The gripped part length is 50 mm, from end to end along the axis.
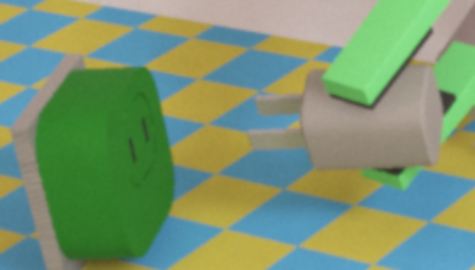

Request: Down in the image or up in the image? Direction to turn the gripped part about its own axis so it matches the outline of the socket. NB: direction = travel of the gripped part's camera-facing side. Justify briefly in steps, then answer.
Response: Across its tip, its midline runs from (249, 142) to (257, 103)
Matched to the socket, that would run from (247, 134) to (259, 111)
So it's rolled about 21° down in the image
Final answer: Up
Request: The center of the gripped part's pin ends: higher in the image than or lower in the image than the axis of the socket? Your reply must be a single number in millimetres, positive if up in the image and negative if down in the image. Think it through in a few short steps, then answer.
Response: Tip at (253, 122), socket at (138, 139)
Gap along the axis ≈ 33.6 mm
Pushed straight in, it lands at (134, 128)
Its miss has a component of 12.1 px up in the image
Scale that way ≈ 3.69 px/mm
Offset = 12.1 / 3.69 = 3.3 mm
Final answer: 3.3
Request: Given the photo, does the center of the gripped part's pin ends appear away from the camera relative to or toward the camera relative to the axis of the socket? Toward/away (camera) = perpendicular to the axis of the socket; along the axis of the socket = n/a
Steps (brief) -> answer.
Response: Tip at (253, 122), socket at (138, 139)
Gap along the axis ≈ 33.6 mm
Pushed straight in, it lands at (134, 128)
Its miss has a component of 3.9 px toward the camera
Scale that way ≈ 1.25 px/mm
Offset = 3.9 / 1.25 = 3.1 mm
Final answer: Toward
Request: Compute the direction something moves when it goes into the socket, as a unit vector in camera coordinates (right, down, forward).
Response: [-0.99, 0.02, 0.14]
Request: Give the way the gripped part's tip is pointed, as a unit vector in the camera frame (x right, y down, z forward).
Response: [-0.99, 0.02, 0.14]
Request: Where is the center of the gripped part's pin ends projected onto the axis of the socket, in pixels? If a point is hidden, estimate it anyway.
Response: (257, 135)
